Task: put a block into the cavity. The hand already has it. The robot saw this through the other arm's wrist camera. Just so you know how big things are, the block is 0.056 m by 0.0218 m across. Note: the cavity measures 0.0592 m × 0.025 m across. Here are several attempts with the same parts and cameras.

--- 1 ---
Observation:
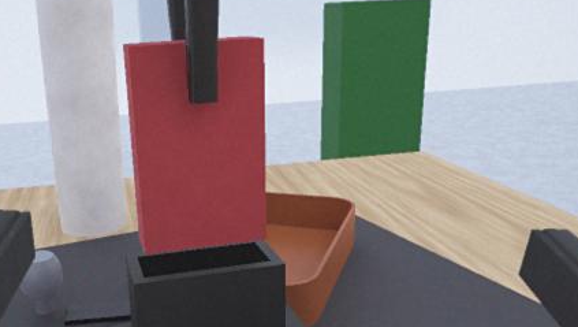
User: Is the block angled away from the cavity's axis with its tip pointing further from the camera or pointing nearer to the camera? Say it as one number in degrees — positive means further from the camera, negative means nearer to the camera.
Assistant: 0

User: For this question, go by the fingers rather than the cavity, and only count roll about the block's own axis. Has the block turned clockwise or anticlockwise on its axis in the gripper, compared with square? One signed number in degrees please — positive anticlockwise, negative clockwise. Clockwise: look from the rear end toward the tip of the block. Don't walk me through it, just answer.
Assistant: 0

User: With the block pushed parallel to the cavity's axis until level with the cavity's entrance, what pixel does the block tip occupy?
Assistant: (202, 258)

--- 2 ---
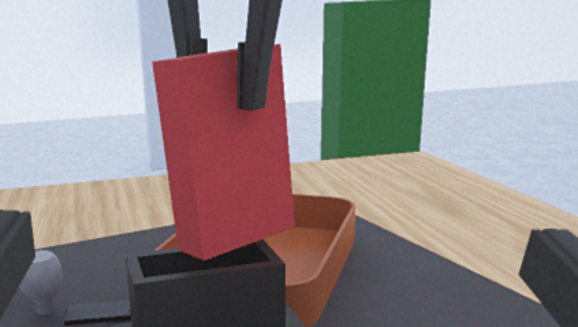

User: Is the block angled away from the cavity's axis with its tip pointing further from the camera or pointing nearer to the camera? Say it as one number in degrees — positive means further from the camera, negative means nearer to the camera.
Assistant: -2

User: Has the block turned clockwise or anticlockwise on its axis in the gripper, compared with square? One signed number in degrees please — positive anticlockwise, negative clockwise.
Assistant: -14

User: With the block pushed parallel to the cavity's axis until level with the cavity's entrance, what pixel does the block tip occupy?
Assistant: (237, 246)

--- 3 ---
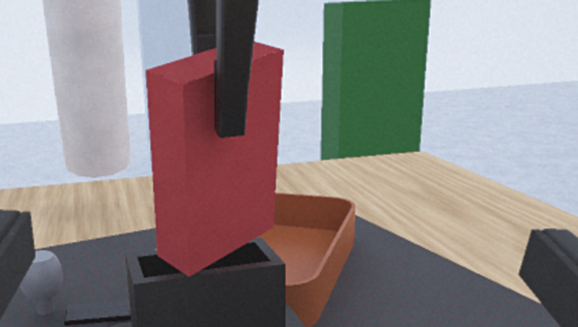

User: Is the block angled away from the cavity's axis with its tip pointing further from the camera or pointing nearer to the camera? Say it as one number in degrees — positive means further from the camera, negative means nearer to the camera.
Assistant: 13

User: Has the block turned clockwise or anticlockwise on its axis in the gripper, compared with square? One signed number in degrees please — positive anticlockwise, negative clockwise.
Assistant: 30

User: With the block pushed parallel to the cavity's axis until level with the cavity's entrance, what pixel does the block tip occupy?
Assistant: (217, 253)

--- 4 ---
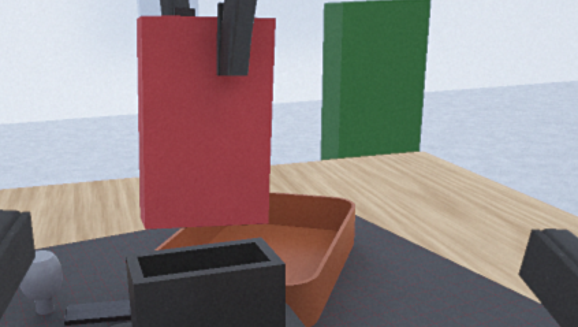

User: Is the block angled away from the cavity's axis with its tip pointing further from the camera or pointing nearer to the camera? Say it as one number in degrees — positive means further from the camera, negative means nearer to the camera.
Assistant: -5

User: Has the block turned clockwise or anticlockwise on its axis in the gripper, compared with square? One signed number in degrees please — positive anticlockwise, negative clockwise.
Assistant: -26

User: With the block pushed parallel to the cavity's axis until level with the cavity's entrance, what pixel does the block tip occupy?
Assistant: (204, 258)

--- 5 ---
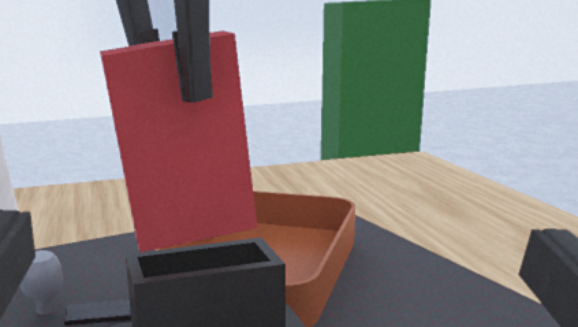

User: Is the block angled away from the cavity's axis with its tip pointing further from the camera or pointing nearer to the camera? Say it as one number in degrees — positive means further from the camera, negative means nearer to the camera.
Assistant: 2

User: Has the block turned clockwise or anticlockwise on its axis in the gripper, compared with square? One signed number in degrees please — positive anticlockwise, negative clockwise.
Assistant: -24

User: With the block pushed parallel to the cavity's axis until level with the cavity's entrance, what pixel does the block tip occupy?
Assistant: (196, 251)

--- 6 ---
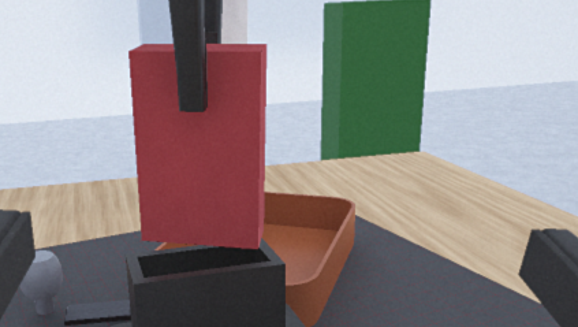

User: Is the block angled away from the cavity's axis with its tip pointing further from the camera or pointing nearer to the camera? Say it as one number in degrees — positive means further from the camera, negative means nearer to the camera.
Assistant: 4

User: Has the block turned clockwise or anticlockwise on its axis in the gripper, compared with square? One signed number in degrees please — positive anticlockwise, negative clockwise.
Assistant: 0

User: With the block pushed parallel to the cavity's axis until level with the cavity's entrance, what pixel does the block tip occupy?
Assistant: (204, 249)

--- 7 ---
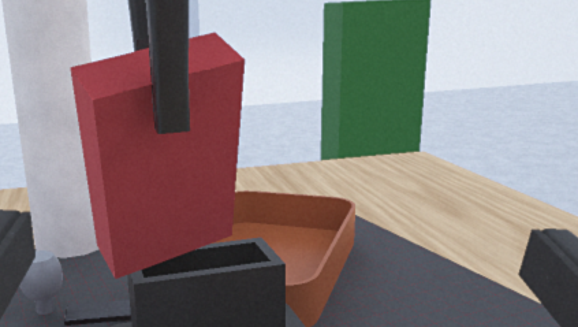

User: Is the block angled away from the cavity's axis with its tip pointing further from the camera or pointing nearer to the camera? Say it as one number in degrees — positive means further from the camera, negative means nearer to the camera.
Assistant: 25

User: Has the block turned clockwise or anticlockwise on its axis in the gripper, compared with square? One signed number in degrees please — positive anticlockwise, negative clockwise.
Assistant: 14

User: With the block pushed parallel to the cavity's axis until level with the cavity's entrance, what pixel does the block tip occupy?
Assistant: (167, 271)

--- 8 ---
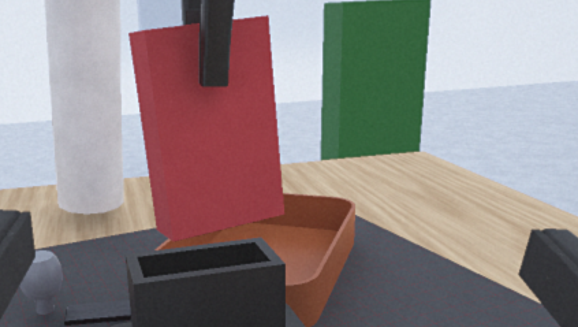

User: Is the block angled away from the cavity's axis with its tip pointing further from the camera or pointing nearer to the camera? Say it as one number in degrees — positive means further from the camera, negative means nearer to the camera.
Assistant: -3

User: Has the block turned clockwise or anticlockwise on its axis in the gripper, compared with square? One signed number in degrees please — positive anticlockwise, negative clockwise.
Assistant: 11

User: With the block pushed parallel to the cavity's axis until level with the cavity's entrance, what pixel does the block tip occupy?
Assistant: (221, 255)
